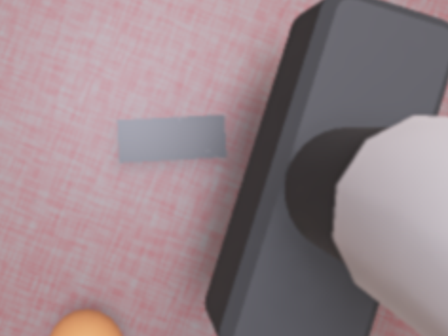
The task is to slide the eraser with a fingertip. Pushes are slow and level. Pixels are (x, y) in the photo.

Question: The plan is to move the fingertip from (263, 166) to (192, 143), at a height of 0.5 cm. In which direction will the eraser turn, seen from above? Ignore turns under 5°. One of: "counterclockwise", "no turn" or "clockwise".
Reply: no turn
